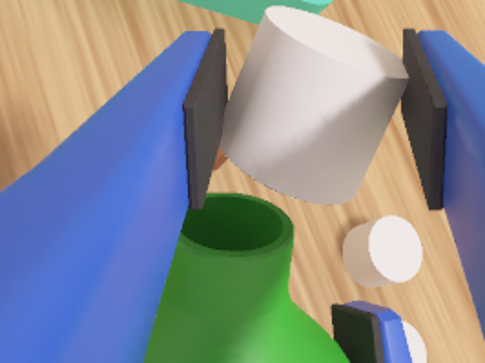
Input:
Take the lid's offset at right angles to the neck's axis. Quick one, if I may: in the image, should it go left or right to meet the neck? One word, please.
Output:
left
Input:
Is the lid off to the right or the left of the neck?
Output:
It's off to the right.
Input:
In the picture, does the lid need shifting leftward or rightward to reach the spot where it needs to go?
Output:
It needs shifting leftward.
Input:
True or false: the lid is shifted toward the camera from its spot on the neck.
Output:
False
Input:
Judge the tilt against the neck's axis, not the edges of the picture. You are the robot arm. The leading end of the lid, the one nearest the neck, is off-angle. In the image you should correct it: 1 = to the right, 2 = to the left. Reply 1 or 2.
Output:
1
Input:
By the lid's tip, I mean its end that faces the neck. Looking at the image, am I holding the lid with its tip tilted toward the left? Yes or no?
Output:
Yes
